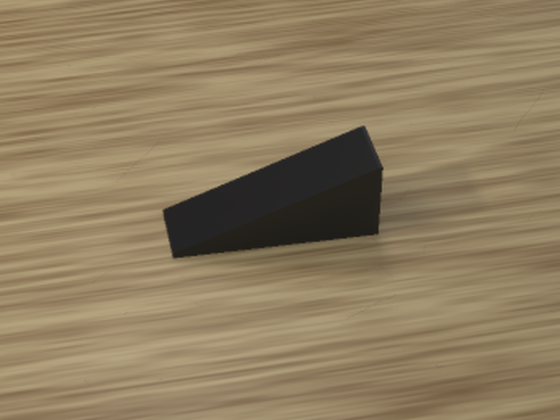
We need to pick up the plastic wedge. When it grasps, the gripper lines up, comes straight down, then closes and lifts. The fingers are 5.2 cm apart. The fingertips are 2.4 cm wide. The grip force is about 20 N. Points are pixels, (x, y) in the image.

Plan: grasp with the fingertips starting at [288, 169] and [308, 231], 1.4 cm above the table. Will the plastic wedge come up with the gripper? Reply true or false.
true
